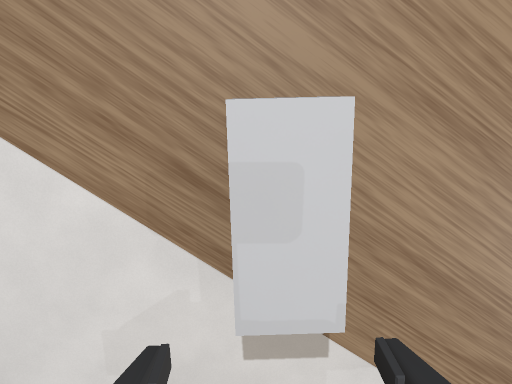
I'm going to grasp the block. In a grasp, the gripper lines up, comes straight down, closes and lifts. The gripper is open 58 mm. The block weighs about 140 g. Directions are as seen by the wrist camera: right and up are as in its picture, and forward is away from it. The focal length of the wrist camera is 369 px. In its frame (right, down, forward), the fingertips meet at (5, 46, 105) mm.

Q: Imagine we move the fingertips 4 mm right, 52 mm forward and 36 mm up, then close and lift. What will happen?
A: It's held firmly, and lifts cleanly.
